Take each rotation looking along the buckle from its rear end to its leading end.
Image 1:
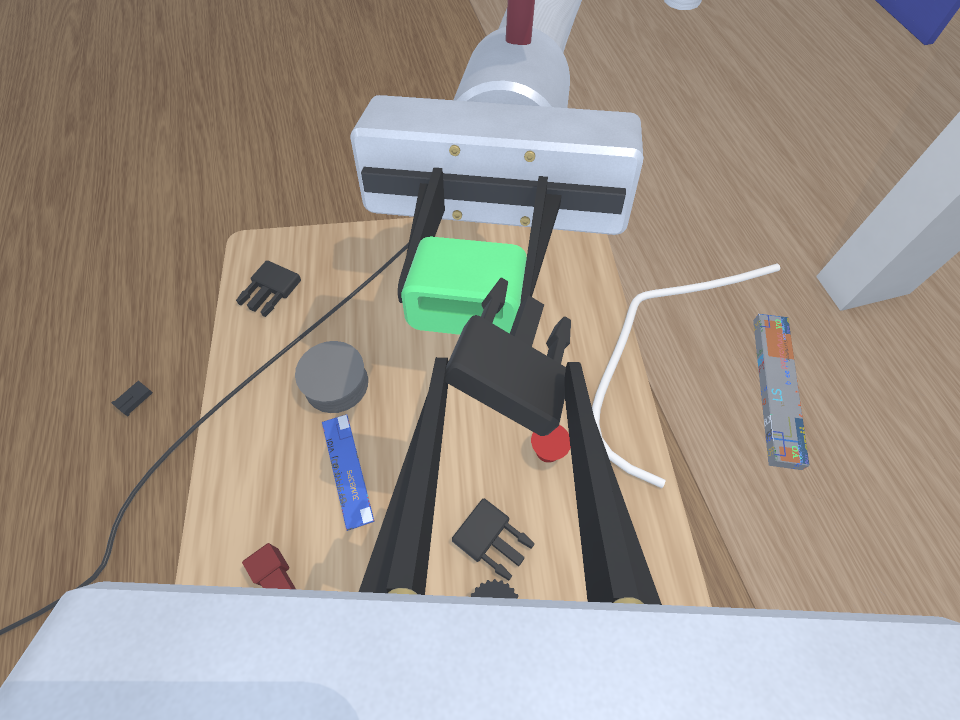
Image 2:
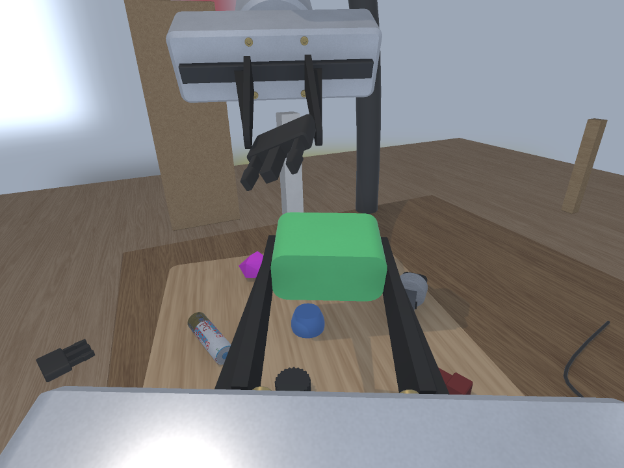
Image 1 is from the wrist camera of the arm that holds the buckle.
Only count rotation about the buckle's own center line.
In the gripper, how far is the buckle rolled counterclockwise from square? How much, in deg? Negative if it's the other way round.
-27.0
